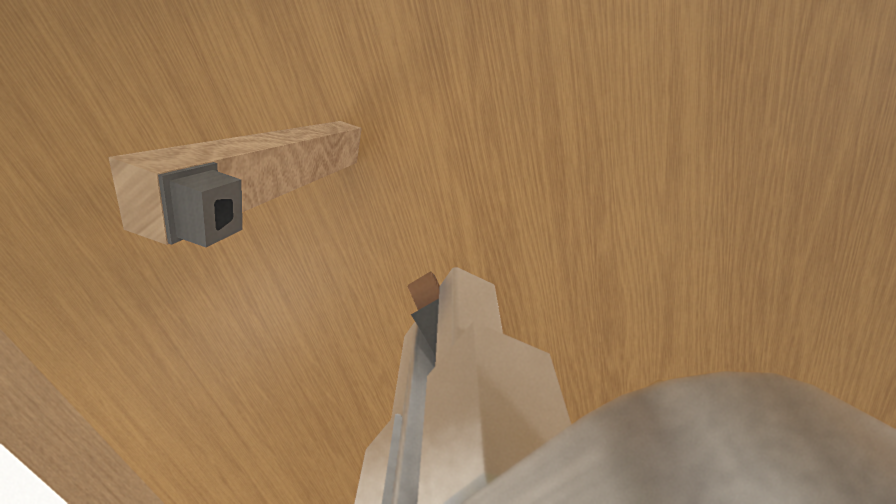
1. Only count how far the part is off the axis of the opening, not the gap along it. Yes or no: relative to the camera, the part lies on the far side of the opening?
Yes
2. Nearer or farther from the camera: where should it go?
nearer
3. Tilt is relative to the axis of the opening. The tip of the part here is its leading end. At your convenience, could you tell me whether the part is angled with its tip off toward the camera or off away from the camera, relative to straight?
Away
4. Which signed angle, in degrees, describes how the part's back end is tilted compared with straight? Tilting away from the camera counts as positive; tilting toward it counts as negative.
-17.2°
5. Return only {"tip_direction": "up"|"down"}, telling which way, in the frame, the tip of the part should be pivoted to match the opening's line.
{"tip_direction": "down"}
